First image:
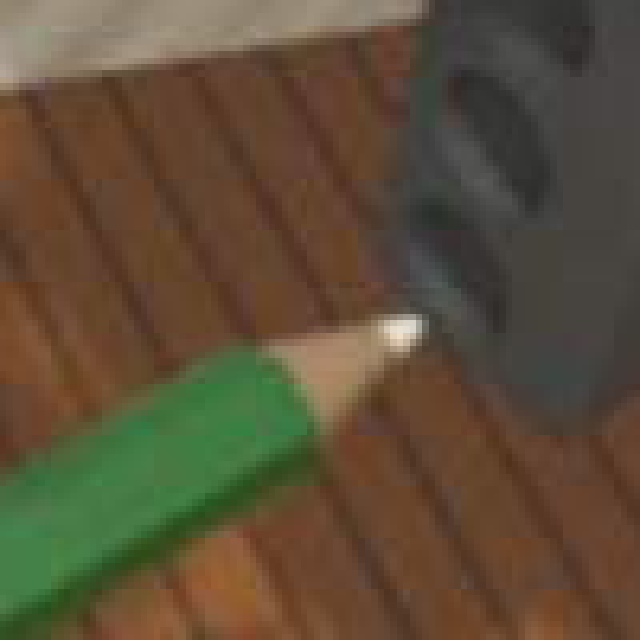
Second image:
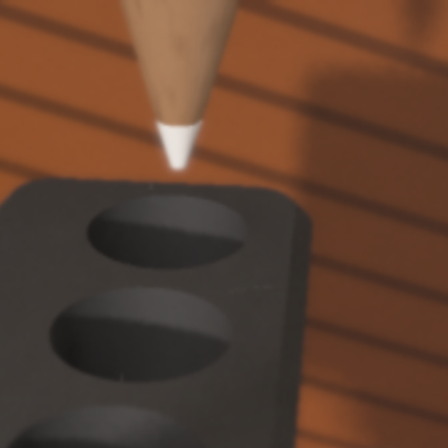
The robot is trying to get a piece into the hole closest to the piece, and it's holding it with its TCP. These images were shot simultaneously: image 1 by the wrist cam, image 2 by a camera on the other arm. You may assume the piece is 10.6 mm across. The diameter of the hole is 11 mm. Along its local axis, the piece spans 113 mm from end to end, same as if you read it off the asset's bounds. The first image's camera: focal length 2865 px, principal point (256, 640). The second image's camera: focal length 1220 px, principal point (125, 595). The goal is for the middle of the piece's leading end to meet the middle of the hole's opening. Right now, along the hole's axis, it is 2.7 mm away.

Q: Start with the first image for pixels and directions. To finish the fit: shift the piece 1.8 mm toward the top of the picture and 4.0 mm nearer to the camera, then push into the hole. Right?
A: Yes. It's already straight, so go ahead.
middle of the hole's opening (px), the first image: (456, 272)
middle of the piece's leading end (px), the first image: (416, 324)
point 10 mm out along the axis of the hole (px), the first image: (351, 333)
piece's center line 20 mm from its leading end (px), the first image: (202, 450)
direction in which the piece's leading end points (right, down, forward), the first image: [0.77, -0.48, 0.42]
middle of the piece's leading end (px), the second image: (178, 165)
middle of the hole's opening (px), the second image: (167, 230)
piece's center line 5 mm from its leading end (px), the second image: (179, 92)
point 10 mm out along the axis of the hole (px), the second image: (168, 80)
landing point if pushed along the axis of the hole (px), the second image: (178, 202)
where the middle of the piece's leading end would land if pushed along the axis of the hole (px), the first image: (443, 308)

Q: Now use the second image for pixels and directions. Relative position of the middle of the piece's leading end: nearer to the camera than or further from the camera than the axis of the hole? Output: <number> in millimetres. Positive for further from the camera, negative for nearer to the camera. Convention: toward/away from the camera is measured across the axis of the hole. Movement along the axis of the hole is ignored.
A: 4.3
